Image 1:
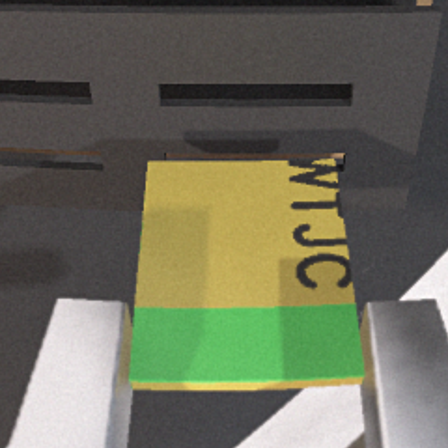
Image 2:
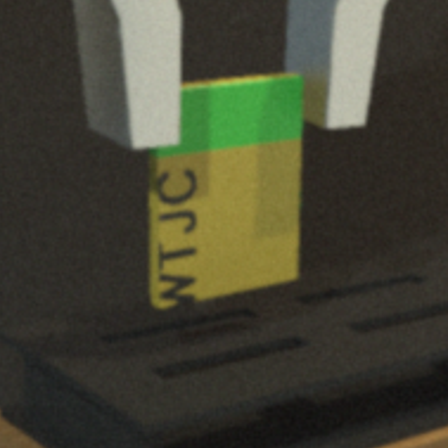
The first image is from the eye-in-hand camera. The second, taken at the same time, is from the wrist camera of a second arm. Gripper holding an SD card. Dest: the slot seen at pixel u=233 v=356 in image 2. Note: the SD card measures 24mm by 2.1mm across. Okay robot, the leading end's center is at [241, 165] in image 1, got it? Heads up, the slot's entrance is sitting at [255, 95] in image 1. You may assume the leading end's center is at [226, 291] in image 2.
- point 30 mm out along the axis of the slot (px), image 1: [258, 281]
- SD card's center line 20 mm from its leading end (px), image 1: [244, 293]
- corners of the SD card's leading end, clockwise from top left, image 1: [148, 160], [334, 157], [333, 168], [149, 171]
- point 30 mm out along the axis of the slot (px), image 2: [240, 162]
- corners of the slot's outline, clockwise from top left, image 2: [148, 369], [296, 335], [312, 344], [164, 379]
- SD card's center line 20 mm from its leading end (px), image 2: [227, 163]
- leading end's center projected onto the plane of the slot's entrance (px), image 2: [225, 342]
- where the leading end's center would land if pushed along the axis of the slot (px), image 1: [241, 122]
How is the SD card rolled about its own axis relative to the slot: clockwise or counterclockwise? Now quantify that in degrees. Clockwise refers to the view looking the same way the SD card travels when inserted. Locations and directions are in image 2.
0°
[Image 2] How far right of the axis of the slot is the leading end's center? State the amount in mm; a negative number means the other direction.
-1.3
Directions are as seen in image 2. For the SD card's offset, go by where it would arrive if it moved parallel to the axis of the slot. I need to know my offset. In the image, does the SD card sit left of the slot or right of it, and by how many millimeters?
Left of it, 1.3 mm
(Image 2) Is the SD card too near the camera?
No
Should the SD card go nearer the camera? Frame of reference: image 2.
Yes
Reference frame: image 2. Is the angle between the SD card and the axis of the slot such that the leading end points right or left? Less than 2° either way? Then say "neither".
neither
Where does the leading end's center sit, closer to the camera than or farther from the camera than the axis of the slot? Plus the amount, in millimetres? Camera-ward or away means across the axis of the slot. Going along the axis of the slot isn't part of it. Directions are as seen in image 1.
4.9 mm farther
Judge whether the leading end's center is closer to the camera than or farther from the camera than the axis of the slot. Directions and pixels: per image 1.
farther
